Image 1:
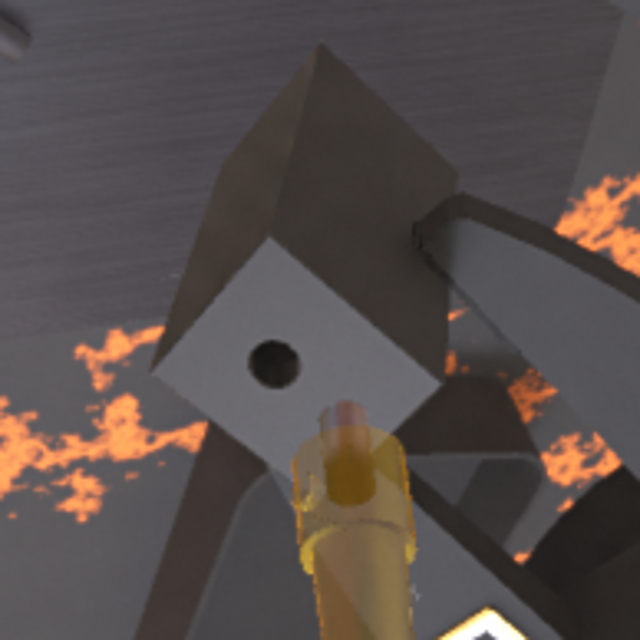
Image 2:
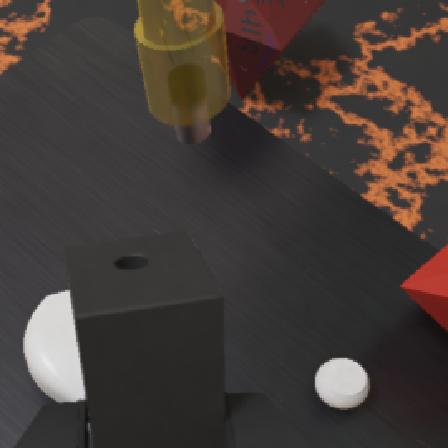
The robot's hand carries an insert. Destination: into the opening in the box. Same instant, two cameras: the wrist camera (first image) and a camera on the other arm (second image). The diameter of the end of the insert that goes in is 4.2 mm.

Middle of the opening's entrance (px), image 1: (274, 364)
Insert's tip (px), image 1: (343, 416)
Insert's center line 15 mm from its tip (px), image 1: (359, 561)
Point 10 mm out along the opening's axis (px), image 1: (261, 417)
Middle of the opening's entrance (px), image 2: (131, 261)
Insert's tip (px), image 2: (193, 133)
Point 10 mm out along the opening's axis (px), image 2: (125, 191)
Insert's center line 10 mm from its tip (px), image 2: (183, 58)
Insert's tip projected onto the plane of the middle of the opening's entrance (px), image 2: (197, 262)
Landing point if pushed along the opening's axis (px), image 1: (357, 323)

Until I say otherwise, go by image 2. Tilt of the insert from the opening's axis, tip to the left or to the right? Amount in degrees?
6 degrees right

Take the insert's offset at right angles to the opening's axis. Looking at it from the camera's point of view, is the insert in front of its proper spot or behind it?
front

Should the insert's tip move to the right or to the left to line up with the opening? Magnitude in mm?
9 mm left

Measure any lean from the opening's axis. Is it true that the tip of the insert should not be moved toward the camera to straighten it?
No

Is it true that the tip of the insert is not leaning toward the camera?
Yes

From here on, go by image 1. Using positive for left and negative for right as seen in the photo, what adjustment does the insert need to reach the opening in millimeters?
+7 mm
